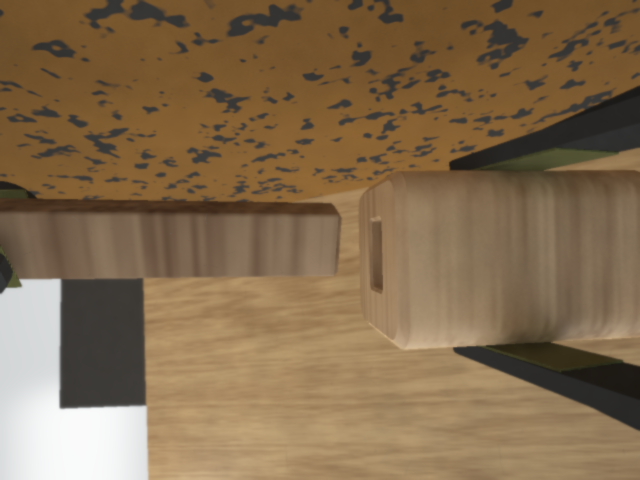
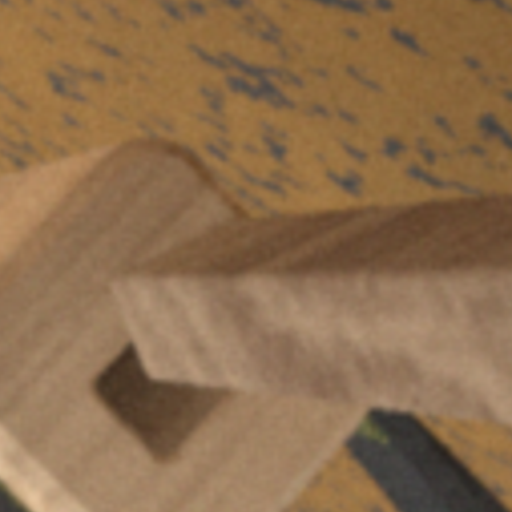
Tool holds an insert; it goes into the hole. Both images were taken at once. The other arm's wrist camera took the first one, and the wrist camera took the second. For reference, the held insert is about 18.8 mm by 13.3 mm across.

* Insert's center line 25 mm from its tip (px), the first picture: (250, 238)
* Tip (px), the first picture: (336, 238)

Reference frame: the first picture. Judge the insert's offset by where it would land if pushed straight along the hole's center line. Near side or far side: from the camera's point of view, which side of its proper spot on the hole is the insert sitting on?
Far side

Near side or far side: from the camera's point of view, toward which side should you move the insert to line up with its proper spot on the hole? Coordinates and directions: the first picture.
Near side
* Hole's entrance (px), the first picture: (375, 254)
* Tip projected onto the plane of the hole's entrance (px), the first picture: (369, 238)
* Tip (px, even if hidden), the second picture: (193, 297)

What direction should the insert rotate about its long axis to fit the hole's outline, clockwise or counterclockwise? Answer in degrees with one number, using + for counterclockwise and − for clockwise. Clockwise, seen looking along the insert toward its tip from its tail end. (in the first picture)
22

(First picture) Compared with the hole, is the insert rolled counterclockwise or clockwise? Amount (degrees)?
Clockwise, 22°

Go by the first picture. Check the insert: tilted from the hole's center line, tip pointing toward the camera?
No

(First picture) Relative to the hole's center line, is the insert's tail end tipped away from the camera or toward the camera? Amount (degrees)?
Toward, 2°
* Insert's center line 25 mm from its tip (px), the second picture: (287, 298)
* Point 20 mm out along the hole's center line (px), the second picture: (242, 373)
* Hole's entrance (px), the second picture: (181, 368)
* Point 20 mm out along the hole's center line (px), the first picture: (304, 256)
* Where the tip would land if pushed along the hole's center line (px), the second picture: (165, 298)

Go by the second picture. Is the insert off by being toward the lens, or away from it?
Toward the lens, 2.3 mm.
